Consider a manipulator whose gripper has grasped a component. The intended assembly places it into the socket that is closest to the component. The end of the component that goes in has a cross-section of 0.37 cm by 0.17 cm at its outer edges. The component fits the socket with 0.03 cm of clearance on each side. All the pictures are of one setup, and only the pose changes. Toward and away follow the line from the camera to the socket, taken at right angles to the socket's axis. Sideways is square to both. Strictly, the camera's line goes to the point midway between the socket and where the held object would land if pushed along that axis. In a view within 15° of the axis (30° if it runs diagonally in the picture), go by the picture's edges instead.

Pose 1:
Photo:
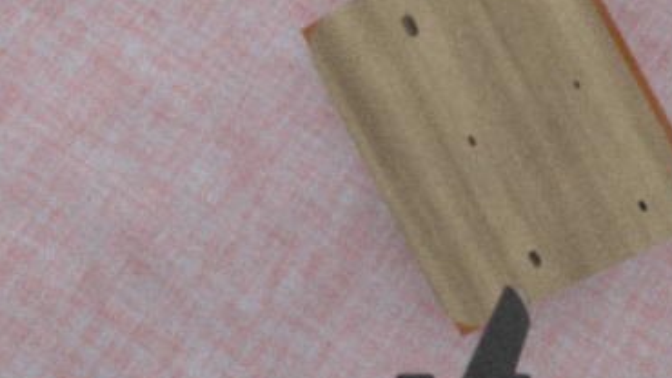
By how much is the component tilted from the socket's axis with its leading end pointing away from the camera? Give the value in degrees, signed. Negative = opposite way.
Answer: 0
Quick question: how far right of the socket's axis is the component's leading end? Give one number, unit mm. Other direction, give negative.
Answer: 0.1
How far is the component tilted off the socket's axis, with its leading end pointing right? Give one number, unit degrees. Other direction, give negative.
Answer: 0
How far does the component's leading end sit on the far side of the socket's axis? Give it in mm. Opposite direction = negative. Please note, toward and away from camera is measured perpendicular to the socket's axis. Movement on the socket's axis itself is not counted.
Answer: 0.1
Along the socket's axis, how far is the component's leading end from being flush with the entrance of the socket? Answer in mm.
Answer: 28.0 mm

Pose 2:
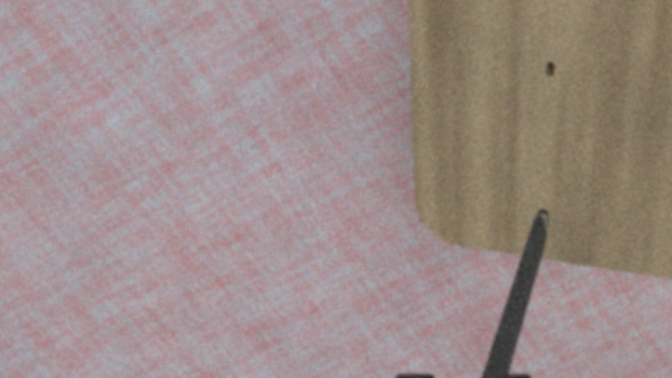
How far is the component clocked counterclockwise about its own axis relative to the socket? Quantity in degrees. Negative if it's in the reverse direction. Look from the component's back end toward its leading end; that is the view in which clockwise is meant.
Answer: 0
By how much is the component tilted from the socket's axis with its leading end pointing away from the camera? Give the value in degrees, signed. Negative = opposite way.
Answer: 0
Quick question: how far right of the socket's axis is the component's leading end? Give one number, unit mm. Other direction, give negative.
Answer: 0.1
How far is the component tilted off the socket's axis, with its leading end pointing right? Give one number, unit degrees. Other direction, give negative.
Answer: 0
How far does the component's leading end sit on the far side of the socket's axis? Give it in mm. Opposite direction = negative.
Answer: 0.0
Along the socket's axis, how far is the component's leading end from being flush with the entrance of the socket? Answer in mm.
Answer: 0.8 mm

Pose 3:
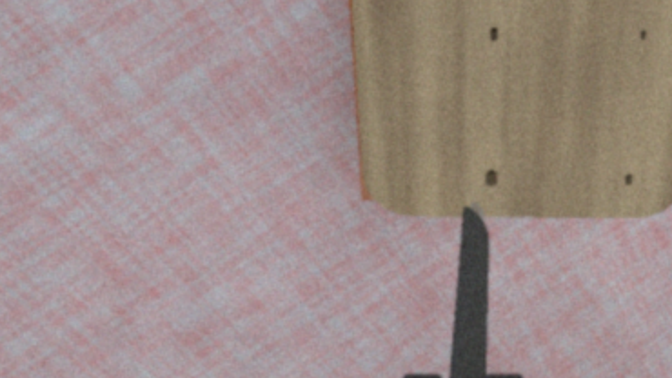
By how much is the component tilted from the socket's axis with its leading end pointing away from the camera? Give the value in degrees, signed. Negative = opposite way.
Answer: -1
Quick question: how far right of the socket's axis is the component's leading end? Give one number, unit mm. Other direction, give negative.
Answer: -3.1
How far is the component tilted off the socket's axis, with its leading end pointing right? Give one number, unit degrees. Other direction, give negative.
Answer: 2
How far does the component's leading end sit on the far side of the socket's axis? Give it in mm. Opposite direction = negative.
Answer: 1.6
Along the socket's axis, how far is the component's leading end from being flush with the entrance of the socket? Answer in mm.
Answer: 8.8 mm

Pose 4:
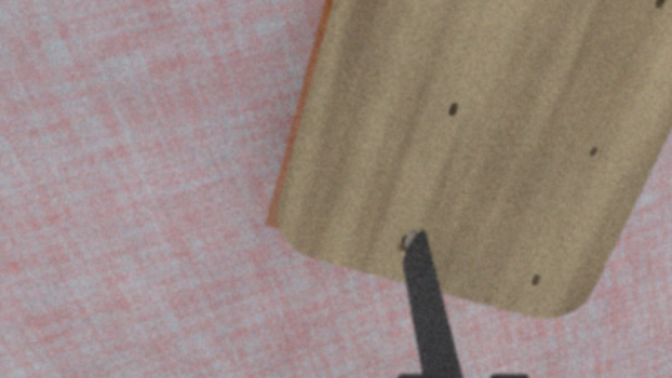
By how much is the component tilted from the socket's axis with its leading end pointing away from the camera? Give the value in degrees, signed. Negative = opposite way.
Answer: 6
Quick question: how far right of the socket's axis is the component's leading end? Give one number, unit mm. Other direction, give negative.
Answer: 1.0
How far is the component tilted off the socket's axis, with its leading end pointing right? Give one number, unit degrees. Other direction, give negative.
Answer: -9
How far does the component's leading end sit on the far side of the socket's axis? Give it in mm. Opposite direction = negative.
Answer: -3.5
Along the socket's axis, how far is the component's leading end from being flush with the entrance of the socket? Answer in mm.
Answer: 2.2 mm

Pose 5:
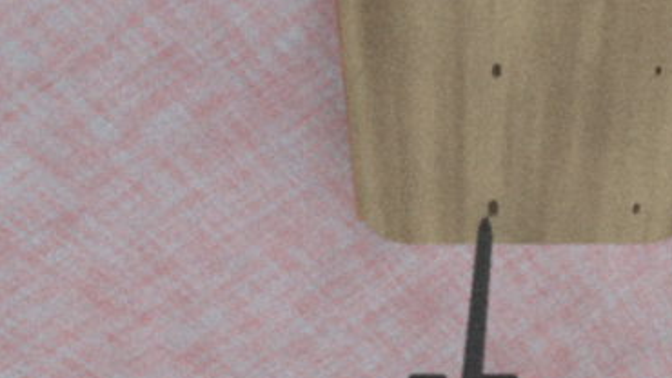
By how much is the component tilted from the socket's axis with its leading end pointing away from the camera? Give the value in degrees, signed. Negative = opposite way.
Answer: 11
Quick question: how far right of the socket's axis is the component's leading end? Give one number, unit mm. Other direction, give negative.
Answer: -1.6
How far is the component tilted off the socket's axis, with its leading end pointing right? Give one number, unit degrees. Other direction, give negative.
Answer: 4
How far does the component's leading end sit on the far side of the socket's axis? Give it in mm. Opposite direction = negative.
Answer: 3.0
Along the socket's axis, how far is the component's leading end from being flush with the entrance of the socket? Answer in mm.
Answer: 1.0 mm

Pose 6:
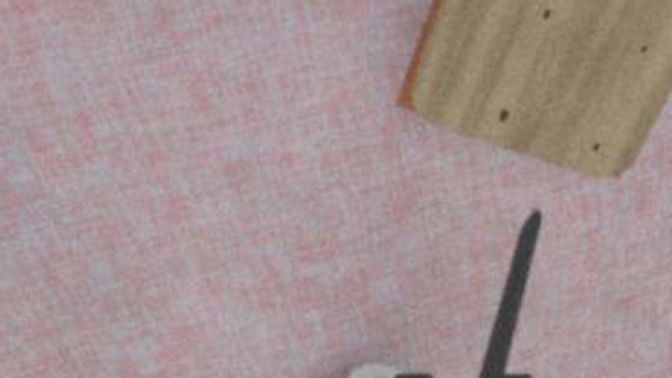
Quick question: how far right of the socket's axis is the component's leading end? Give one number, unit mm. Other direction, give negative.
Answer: 3.9
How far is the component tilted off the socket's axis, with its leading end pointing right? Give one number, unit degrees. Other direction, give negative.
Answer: 13
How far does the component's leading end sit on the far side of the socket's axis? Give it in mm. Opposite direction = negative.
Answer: -8.6
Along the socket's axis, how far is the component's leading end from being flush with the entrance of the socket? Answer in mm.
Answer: 64.4 mm

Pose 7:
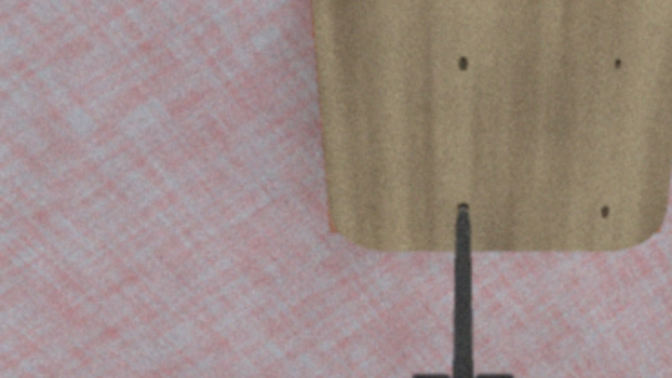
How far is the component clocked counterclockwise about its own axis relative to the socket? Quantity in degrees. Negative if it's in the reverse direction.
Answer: 0
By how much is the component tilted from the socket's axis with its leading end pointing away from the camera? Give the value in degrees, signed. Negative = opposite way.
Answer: 0
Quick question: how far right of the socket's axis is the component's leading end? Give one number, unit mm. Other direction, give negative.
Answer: 0.0
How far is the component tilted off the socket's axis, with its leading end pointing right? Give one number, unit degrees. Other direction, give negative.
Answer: 0
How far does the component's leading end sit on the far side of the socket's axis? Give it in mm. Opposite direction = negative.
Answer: 0.0
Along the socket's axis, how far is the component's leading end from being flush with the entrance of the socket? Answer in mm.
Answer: 1.2 mm
